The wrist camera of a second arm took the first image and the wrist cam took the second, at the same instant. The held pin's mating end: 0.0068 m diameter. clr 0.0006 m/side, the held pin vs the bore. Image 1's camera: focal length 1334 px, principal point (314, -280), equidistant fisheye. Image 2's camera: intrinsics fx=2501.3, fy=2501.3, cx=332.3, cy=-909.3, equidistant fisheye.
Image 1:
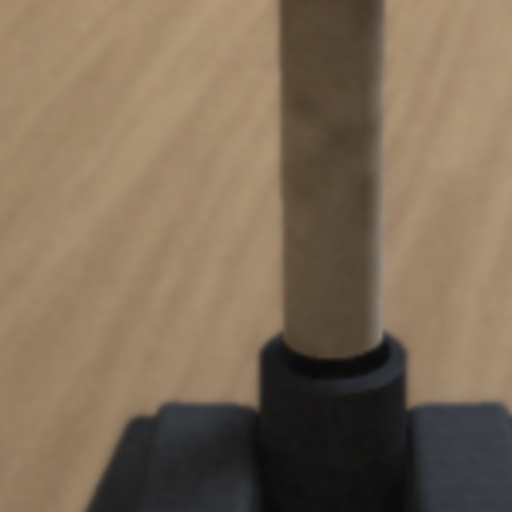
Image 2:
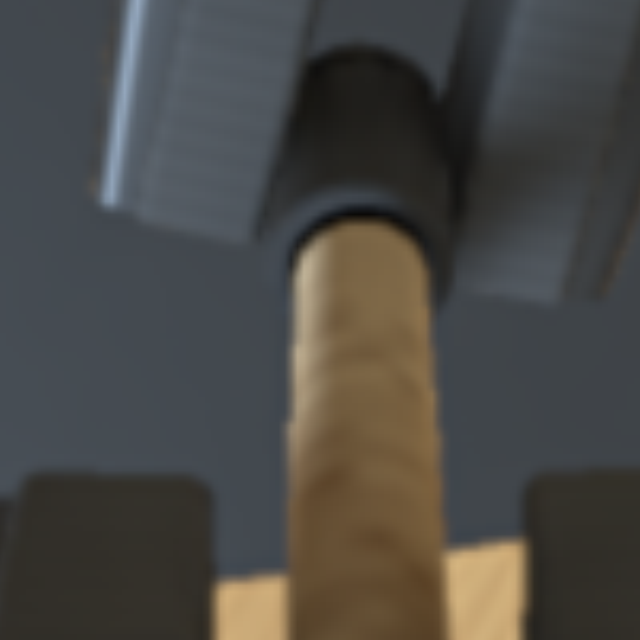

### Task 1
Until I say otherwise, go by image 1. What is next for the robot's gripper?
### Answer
It's lined up and straight, so push it straight in.

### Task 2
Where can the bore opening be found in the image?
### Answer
(333, 351)

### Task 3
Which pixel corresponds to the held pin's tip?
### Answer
(332, 334)

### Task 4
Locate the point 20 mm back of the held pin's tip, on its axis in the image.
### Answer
(331, 64)

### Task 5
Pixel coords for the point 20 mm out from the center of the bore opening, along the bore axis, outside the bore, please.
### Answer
(333, 84)

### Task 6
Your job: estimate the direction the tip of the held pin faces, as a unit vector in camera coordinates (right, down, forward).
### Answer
[0.01, 1.00, 0.04]

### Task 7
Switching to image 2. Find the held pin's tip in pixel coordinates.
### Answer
(361, 278)

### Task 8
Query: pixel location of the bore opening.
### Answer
(360, 269)

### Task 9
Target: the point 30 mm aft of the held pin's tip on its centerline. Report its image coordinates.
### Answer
(366, 557)

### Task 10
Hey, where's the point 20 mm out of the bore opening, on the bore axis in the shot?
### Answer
(361, 441)

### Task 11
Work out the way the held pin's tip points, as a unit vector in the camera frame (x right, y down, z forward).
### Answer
[0.00, 0.04, 1.00]

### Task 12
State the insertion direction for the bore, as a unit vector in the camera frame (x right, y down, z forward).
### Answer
[0.01, 0.03, 1.00]

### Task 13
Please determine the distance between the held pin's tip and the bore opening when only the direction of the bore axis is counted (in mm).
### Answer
1.5 mm

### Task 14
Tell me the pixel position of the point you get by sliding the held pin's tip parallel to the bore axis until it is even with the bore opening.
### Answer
(361, 267)

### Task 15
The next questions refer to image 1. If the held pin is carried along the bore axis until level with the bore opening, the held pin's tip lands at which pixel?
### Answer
(332, 352)

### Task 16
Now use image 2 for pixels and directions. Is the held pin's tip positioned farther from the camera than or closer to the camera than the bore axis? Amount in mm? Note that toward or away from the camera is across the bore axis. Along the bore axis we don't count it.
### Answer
closer, 0.1 mm
